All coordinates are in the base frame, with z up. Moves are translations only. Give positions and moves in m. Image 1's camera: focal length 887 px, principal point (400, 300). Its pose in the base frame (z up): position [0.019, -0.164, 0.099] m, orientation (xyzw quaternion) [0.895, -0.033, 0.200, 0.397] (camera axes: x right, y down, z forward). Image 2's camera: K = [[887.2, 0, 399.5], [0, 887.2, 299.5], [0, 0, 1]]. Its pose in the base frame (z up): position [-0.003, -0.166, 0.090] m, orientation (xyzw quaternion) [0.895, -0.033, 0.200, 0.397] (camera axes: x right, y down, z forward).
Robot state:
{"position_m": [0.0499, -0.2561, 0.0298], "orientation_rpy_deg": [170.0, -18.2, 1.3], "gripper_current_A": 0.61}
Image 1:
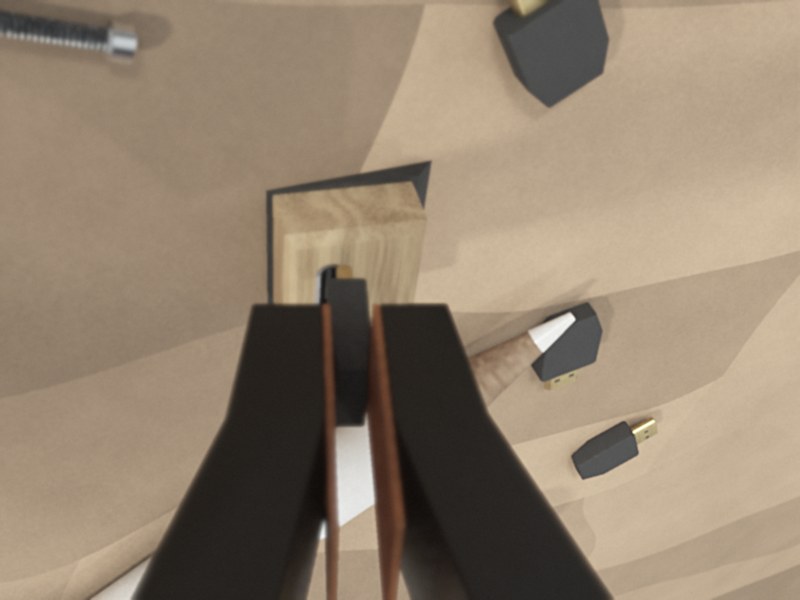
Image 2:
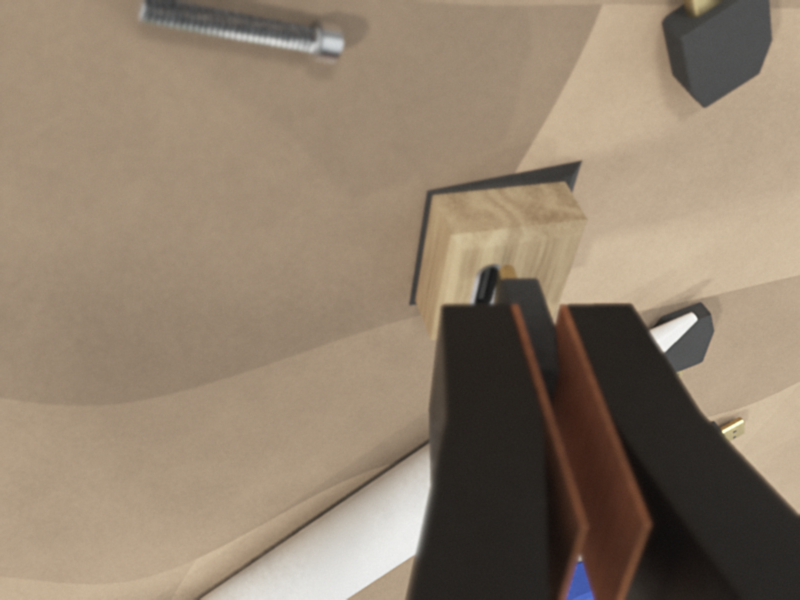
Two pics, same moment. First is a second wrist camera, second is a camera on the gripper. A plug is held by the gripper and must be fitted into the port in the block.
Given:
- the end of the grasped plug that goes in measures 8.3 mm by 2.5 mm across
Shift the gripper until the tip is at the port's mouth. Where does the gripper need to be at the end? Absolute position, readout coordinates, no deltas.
[0.0485, -0.2582, 0.0275]
